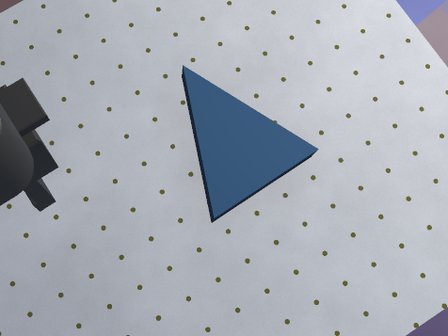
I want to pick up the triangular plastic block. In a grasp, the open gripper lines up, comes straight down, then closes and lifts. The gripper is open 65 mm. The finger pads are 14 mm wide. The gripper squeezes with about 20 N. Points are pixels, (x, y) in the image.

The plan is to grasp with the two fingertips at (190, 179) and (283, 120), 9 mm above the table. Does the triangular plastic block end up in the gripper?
Yes.
